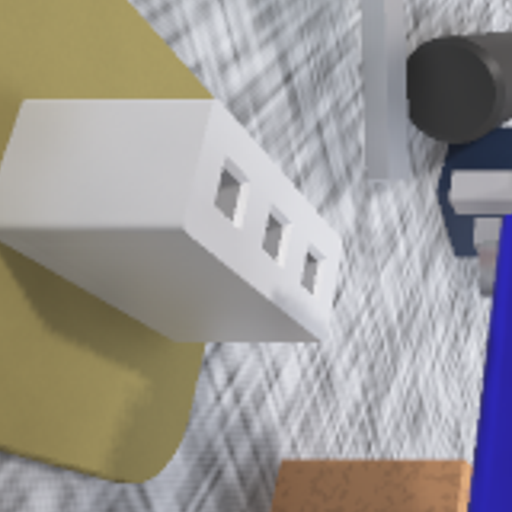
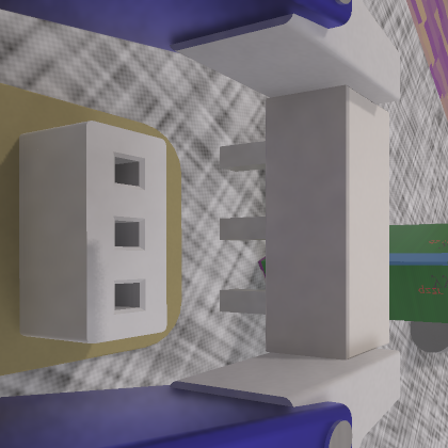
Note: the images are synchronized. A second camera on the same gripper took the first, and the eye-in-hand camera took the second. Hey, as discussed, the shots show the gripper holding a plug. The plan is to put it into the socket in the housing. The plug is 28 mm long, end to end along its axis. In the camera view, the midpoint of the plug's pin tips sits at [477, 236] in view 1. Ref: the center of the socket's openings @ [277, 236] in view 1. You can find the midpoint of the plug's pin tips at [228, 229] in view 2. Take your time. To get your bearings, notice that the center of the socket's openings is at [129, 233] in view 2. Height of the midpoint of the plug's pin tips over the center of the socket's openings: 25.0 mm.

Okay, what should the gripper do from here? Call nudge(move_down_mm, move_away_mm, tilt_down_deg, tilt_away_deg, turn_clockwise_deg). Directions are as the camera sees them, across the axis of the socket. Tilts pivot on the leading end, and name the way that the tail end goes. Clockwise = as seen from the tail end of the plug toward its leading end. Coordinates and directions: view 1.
nudge(0.0, 0.1, 0, 0, 0)
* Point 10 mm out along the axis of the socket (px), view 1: [357, 236]
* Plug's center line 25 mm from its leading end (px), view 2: [355, 225]
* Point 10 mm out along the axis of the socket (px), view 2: [166, 232]
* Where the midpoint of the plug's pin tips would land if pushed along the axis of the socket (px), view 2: [129, 233]
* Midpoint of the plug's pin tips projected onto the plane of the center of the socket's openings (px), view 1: [277, 236]
